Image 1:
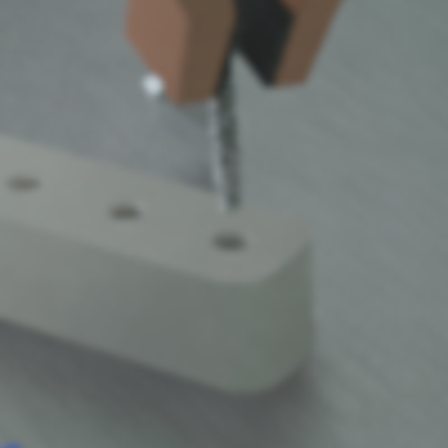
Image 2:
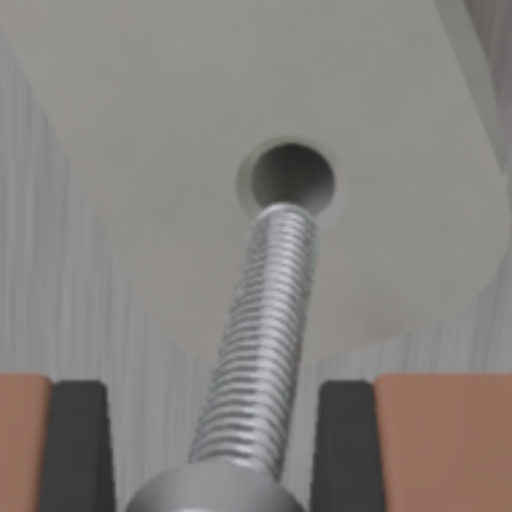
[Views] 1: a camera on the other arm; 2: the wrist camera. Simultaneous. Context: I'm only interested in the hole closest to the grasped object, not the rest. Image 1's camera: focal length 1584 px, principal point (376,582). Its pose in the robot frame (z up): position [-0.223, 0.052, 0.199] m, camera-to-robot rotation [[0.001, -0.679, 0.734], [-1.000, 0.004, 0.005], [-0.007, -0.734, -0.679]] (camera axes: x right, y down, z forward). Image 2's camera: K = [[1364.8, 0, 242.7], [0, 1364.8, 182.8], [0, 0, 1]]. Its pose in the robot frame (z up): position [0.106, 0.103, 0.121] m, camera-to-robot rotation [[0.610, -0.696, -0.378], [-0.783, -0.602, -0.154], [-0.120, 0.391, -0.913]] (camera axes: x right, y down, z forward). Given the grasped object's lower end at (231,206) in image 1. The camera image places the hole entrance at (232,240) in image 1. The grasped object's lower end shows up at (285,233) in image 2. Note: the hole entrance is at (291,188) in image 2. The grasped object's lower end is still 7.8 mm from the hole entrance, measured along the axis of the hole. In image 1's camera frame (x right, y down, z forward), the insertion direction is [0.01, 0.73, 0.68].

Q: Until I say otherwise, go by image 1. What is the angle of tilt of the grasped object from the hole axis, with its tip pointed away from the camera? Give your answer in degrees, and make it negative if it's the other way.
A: 0
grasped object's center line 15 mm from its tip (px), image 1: (226,139)
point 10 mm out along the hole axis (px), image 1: (228,197)
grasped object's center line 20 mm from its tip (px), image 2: (253,383)
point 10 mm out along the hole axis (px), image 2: (278,245)
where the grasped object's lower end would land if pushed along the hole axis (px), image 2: (295,190)
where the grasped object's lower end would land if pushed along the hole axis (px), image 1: (233,239)
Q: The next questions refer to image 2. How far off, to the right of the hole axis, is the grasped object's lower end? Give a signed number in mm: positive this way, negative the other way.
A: +0.3
